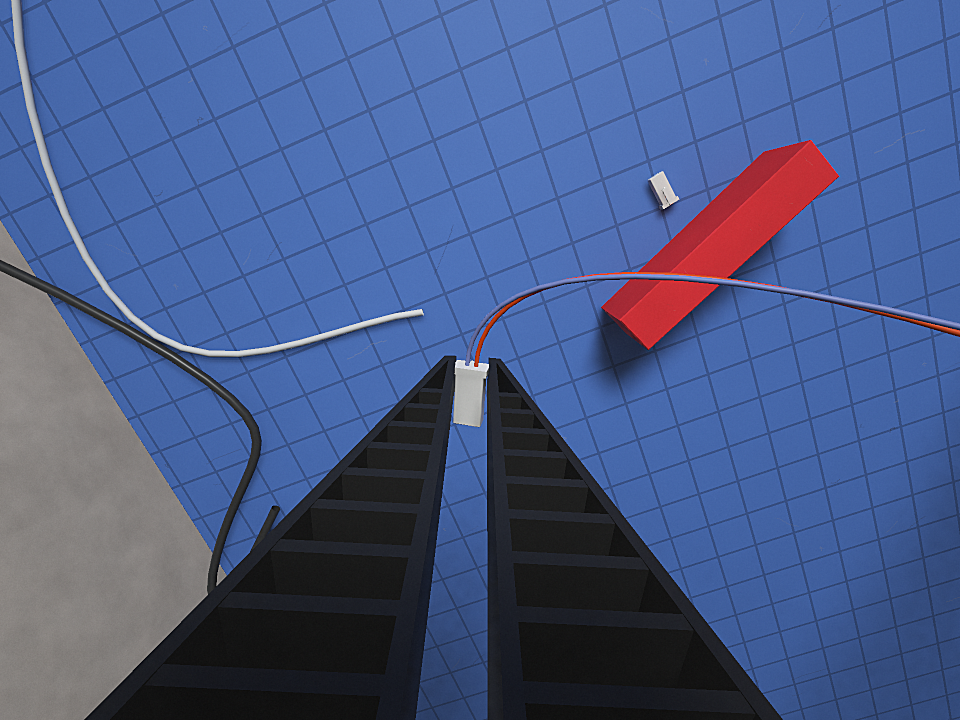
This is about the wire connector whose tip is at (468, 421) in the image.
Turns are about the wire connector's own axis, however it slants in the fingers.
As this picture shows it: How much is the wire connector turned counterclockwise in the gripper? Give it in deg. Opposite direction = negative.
-12
